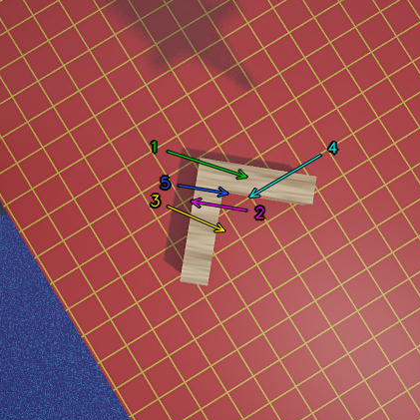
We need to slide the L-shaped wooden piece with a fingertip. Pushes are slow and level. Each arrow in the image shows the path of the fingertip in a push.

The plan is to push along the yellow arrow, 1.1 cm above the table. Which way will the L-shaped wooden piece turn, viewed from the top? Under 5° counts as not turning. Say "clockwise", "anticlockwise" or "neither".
anticlockwise
